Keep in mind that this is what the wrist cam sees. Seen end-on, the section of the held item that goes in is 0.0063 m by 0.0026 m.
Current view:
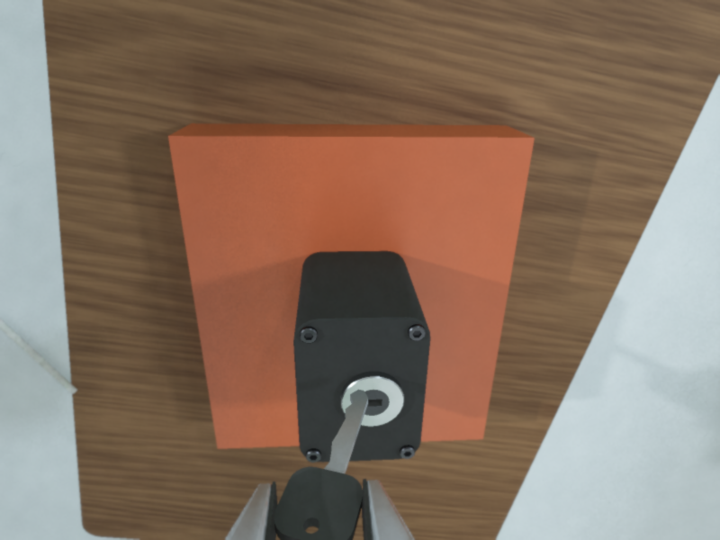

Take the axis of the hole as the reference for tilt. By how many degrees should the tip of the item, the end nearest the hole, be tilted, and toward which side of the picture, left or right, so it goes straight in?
18° to the left
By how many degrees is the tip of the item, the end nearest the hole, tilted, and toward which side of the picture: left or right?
18° to the right
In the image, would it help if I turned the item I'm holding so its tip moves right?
No
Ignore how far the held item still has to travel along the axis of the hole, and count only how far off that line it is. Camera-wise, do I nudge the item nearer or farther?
farther
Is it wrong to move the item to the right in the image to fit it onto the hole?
No
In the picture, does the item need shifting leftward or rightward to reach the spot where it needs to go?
It needs shifting rightward.
